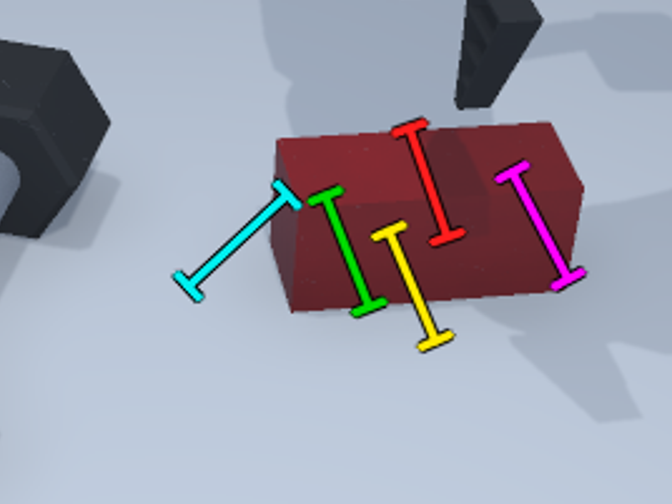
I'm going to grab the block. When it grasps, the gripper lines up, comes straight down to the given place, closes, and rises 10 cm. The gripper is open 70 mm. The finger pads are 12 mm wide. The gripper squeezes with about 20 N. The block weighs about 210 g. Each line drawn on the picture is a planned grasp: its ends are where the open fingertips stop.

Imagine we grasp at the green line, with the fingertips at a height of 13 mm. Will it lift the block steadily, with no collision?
Yes.
